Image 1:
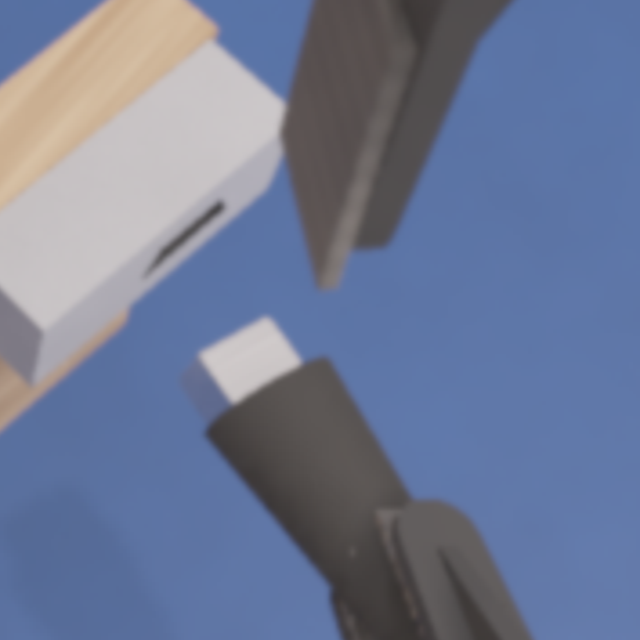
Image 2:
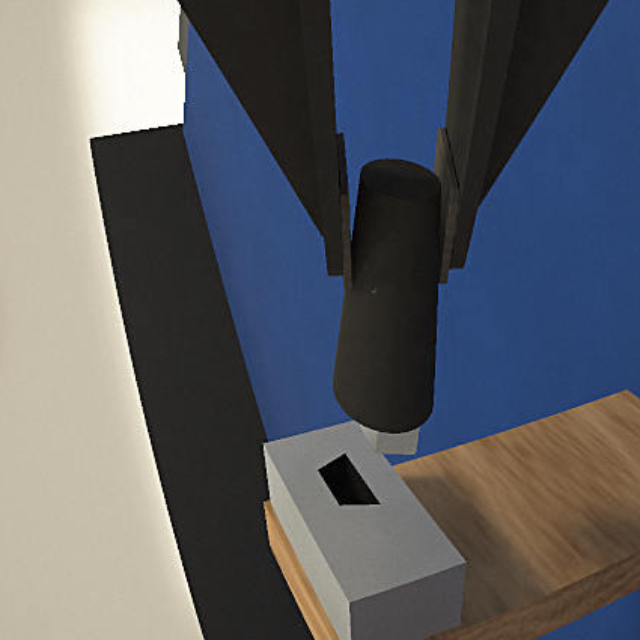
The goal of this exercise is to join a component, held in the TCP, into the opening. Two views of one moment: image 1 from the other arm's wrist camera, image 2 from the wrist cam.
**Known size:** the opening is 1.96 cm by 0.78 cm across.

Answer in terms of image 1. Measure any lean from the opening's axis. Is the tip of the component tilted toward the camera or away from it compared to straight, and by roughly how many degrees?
Away from the camera, 5°
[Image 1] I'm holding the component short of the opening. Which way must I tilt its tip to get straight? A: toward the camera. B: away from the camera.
A
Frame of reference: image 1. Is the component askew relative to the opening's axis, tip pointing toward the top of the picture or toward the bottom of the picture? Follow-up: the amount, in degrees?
Up, 11°
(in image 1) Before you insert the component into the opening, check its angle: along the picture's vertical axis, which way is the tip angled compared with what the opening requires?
Up
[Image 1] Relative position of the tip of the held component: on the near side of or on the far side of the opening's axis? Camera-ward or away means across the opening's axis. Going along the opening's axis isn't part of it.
Far side
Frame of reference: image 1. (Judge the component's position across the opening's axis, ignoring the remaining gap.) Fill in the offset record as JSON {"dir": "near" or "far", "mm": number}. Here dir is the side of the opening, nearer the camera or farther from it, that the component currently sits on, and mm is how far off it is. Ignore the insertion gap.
{"dir": "far", "mm": 2}
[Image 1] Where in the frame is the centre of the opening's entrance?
(187, 234)
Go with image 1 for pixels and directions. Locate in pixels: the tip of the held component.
(229, 344)
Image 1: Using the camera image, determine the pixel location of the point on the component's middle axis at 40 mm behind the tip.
(383, 561)
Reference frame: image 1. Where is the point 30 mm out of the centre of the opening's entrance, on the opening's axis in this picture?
(330, 367)
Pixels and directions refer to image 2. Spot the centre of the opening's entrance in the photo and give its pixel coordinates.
(345, 482)
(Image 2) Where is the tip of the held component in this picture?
(379, 428)
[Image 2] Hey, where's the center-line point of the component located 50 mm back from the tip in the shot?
(398, 197)
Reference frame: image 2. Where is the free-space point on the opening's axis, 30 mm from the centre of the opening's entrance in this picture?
(338, 359)
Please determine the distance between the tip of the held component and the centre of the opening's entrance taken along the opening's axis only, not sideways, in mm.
16 mm
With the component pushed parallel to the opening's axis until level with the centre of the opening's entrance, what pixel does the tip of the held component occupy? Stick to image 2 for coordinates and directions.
(380, 491)
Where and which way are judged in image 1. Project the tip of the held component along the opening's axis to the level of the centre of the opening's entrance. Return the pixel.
(154, 273)
